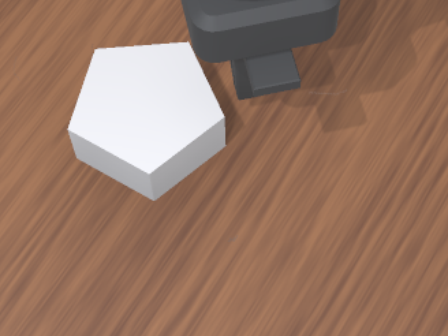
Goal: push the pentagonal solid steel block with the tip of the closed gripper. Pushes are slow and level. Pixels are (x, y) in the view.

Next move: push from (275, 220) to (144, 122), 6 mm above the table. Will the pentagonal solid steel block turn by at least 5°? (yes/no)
no

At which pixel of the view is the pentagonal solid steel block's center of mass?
(147, 116)
